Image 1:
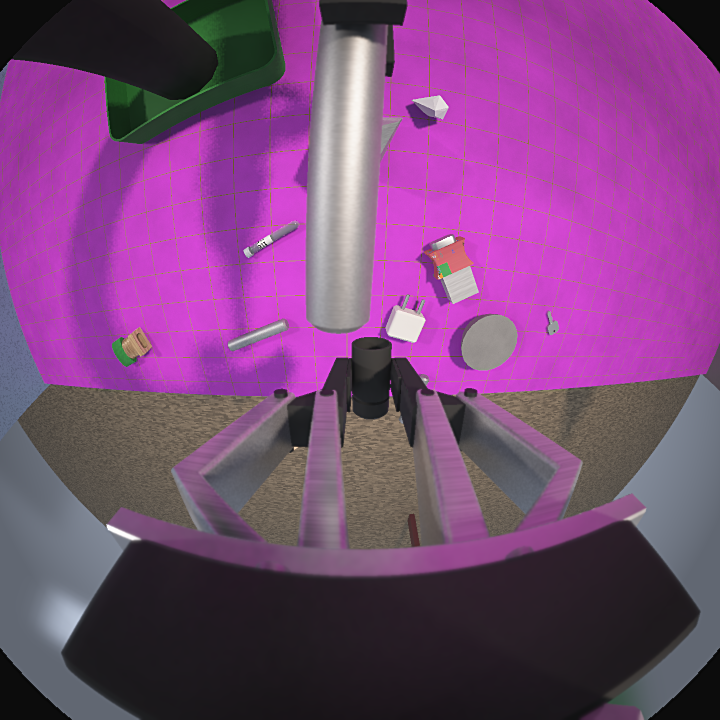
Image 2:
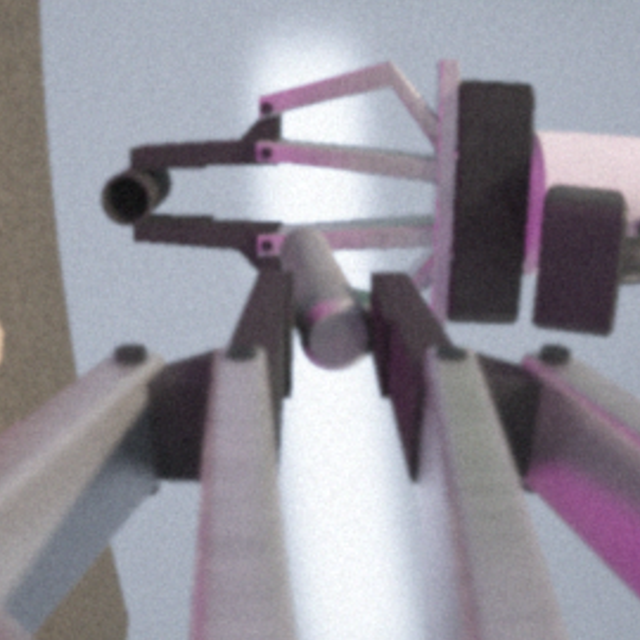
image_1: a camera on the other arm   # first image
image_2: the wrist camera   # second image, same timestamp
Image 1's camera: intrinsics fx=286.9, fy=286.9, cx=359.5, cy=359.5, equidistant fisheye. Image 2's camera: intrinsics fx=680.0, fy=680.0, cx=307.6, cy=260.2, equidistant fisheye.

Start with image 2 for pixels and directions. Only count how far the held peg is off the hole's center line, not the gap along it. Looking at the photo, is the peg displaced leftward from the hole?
No
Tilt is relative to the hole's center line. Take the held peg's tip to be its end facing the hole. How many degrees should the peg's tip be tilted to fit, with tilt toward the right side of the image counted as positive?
5°
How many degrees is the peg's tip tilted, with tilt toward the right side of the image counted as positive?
-5°
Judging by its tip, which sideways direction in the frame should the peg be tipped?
Right
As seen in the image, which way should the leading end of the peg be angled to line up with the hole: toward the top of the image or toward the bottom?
top
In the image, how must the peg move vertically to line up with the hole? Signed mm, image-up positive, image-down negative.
+11.2 mm
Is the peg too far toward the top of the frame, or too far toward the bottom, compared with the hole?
Too far toward the bottom
